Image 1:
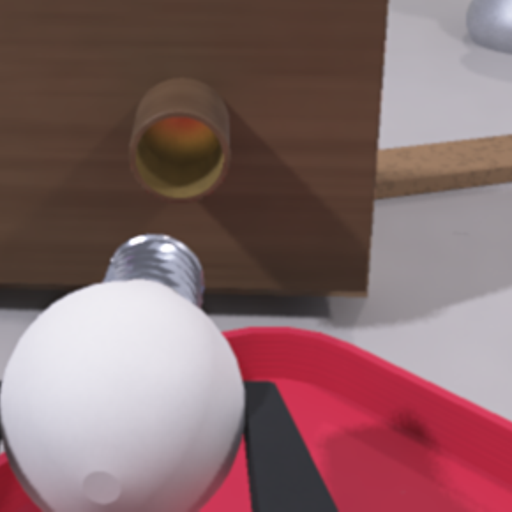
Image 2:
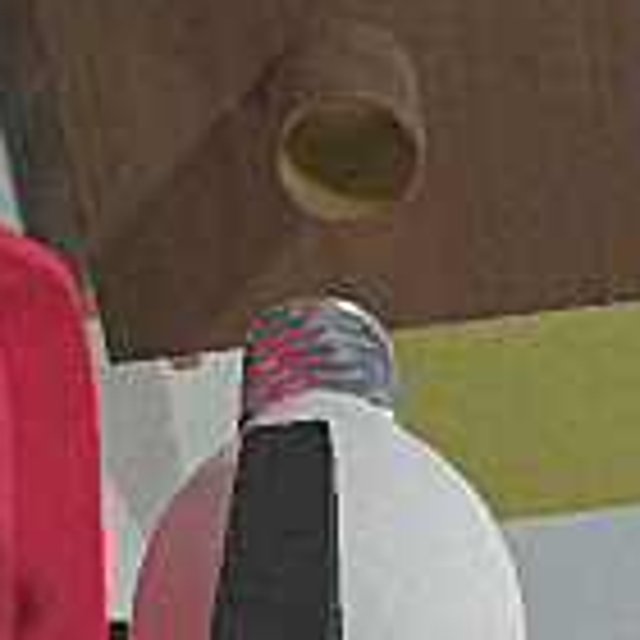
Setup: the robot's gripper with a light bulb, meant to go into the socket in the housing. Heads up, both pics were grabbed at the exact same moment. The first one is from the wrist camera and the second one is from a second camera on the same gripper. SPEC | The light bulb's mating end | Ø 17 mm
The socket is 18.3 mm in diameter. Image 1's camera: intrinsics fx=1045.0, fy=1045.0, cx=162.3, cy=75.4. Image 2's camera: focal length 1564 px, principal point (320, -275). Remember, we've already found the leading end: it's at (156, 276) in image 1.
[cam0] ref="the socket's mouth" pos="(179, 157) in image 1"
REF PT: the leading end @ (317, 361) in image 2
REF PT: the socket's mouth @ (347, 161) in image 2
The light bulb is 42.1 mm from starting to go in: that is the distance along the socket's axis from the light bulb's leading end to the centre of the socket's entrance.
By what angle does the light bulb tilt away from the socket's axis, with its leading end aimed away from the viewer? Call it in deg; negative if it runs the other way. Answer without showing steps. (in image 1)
1.0
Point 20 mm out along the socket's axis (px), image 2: (352, 252)
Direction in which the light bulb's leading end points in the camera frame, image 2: [-0.02, -0.22, 0.98]
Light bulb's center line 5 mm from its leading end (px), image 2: (318, 390)

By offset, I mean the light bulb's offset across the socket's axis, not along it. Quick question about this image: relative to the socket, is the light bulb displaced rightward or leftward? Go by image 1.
It's displaced leftward.

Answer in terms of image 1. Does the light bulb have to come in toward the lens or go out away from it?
in
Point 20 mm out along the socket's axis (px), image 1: (175, 199)
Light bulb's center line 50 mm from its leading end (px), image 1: (107, 465)
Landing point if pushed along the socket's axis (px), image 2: (315, 149)
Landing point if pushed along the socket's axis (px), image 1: (167, 175)
